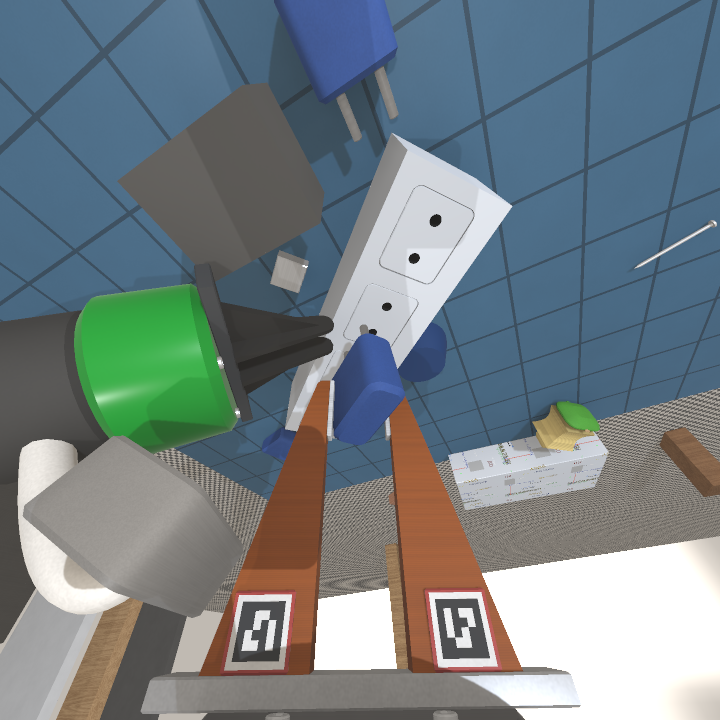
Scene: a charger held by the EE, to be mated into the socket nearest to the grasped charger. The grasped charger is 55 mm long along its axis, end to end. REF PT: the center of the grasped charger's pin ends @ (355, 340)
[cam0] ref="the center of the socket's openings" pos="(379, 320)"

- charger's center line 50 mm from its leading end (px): (366, 410)
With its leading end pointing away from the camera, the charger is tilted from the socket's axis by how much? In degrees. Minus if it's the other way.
3.3
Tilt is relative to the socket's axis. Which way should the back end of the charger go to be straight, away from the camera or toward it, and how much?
Away from the camera, 3.3 degrees.
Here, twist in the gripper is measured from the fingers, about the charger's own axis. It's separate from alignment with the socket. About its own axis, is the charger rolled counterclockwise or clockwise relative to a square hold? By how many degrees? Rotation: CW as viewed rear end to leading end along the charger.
clockwise, 28.2°
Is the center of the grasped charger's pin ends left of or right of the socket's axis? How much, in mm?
left, 14.5 mm
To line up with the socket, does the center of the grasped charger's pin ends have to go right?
yes
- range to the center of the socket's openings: 17.4 cm
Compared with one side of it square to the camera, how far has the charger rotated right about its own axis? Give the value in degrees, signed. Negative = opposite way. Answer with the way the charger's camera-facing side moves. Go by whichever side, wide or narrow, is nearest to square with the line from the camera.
35.0
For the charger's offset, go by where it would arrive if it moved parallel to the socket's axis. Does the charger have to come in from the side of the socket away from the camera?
Yes
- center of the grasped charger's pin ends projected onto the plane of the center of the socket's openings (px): (354, 326)
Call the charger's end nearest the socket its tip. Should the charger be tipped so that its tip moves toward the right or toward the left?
Its tip should move toward the right.
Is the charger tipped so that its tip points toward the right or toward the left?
Its tip points toward the left.
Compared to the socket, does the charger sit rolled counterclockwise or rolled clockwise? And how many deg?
clockwise, 5.1°
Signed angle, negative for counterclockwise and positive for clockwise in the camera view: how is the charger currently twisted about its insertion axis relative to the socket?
5.1°
